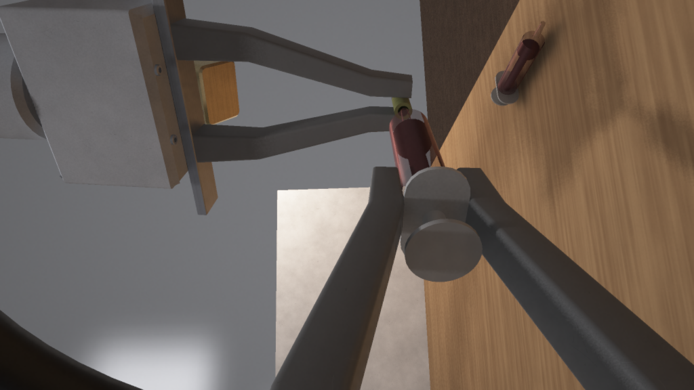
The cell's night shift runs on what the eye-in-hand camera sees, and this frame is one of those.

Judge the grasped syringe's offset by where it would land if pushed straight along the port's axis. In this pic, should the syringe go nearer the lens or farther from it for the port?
Farther
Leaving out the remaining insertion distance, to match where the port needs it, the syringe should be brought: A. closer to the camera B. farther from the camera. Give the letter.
B
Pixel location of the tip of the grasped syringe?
(404, 111)
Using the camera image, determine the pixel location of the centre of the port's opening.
(403, 111)
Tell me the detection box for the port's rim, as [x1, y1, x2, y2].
[397, 105, 409, 116]
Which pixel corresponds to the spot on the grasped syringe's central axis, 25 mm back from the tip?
(410, 134)
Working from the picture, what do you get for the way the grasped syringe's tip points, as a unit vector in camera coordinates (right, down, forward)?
[0.01, -0.52, 0.85]
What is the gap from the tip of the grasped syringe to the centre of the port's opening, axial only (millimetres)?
3.6 mm
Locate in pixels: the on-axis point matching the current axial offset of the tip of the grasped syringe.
(404, 114)
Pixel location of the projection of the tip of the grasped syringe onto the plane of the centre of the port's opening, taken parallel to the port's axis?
(403, 108)
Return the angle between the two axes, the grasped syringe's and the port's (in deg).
0°
